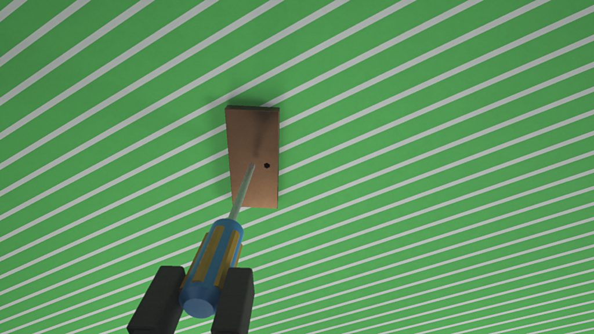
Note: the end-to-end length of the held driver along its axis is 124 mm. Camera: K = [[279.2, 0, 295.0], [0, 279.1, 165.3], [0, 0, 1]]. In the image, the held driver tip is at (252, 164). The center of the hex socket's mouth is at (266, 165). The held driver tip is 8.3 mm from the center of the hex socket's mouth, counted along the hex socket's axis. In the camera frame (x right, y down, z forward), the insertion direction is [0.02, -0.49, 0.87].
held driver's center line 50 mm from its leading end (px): (238, 200)
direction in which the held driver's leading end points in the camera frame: [0.03, -0.44, 0.90]
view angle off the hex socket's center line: 30.1 degrees
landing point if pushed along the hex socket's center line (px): (253, 159)

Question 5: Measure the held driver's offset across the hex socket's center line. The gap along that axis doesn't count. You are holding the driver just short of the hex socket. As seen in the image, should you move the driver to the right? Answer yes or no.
Yes

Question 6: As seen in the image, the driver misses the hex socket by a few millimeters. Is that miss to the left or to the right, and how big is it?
To the left, 11 mm

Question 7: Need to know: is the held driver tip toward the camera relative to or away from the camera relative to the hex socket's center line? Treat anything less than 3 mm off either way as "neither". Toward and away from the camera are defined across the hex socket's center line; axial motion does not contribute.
neither

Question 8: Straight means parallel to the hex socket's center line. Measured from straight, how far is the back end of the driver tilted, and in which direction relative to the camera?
2.6°, toward the camera

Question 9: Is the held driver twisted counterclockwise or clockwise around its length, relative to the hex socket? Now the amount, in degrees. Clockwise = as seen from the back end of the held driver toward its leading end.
Can't tell exactly from this view: probably between 37.0 degrees clockwise and 9.0 degrees counterclockwise. A closer look or another angle would help.

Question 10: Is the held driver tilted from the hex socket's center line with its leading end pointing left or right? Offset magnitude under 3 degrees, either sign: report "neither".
neither
